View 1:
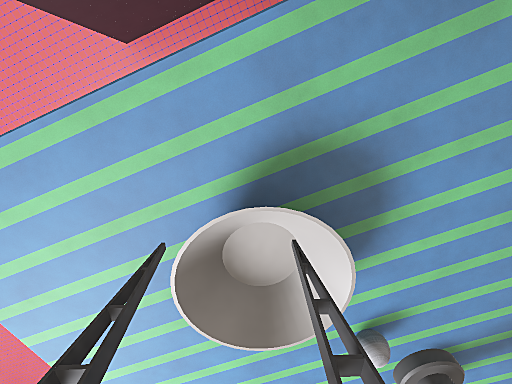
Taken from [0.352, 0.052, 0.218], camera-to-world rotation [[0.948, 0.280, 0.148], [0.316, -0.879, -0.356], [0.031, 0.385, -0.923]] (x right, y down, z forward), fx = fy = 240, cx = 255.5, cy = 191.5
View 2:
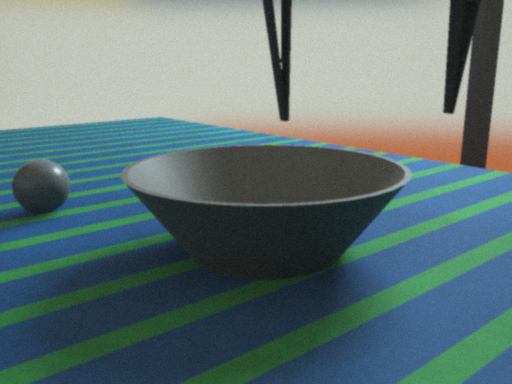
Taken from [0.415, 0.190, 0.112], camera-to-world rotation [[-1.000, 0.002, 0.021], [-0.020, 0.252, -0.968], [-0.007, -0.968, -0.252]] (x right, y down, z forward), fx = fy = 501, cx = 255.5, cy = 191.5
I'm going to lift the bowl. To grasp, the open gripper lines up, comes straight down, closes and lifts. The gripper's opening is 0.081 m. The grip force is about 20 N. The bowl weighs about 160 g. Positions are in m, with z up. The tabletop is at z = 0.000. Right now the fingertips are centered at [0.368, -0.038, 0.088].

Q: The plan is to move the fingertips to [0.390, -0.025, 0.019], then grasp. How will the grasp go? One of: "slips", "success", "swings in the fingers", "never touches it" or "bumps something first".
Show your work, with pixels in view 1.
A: Open fingertips: [216, 194] and [306, 193]
Their height above the table: 0.019 m
Way in: clear.
The fingers overlap it by 0.033 m from their tips.
They meet a corner or a slope.
That's too steep for friction to hold.
Answer: slips

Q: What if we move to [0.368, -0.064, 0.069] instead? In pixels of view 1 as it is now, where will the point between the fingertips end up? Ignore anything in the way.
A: [220, 257]

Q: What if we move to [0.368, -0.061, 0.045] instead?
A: [225, 235]

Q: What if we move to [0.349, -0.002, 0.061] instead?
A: [219, 171]

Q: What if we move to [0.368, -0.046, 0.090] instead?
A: [225, 255]
